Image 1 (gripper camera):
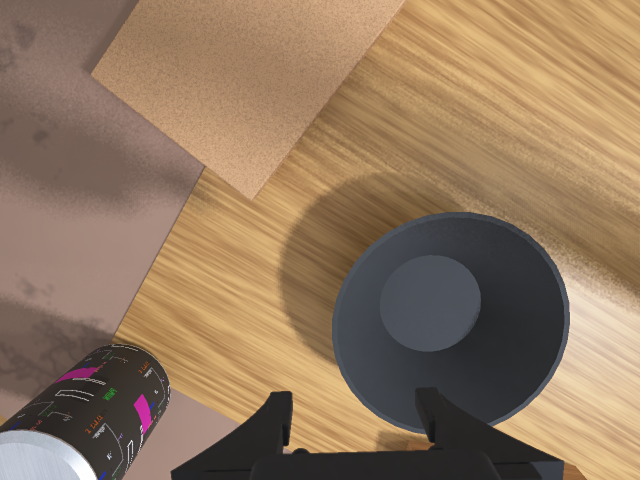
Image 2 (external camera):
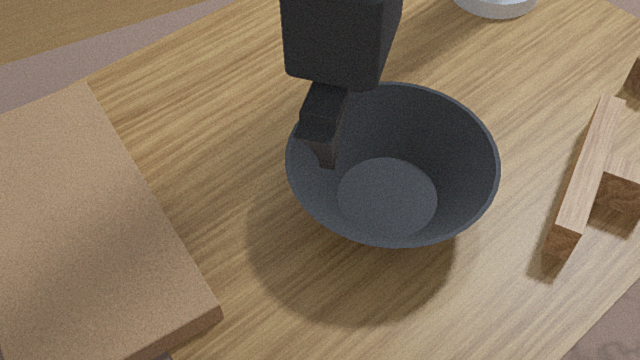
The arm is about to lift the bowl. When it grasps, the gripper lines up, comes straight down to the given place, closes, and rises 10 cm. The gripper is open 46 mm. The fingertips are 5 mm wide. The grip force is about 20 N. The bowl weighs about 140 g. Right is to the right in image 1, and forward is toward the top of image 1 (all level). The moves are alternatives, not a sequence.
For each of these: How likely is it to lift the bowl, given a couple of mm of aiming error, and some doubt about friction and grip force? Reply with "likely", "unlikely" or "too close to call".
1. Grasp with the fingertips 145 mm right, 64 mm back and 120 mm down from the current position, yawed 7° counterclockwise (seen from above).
unlikely
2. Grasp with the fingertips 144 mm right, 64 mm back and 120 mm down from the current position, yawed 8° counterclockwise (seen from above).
unlikely
